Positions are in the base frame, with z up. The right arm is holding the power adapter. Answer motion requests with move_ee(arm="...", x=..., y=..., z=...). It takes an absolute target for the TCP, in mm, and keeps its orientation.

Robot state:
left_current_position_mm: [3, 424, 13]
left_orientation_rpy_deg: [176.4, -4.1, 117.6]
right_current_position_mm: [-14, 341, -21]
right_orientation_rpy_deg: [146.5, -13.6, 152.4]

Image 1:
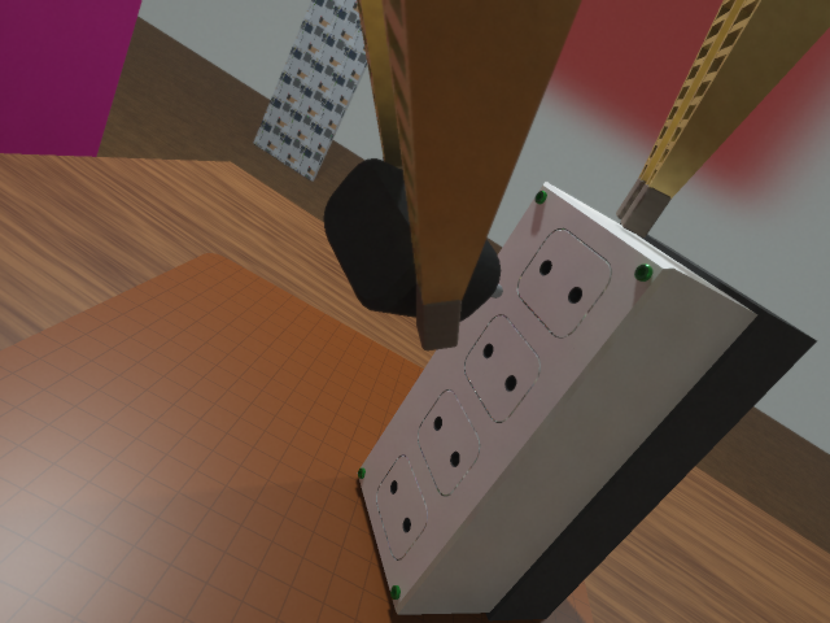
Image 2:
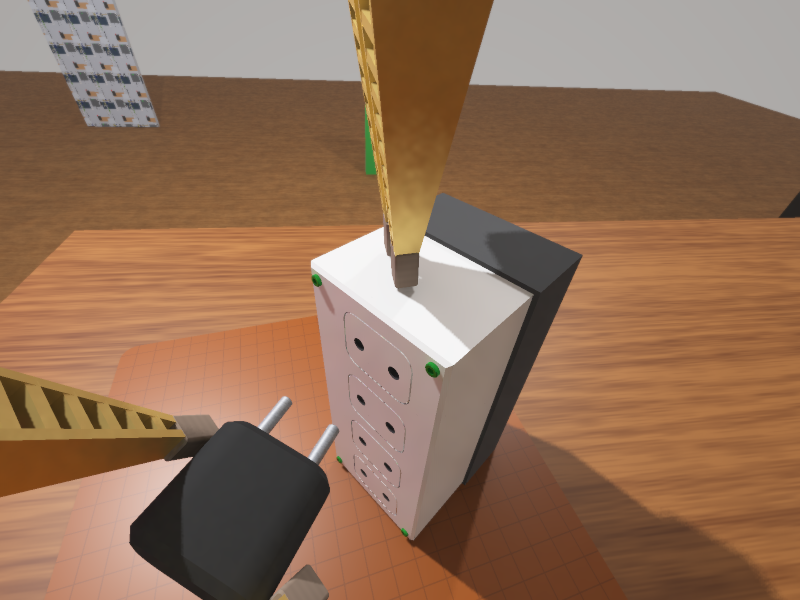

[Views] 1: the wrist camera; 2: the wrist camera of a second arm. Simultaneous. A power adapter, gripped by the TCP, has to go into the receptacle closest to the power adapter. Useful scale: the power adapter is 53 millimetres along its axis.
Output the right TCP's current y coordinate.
341
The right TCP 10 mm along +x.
move_ee(arm="right", x=-4, y=341, z=-21)
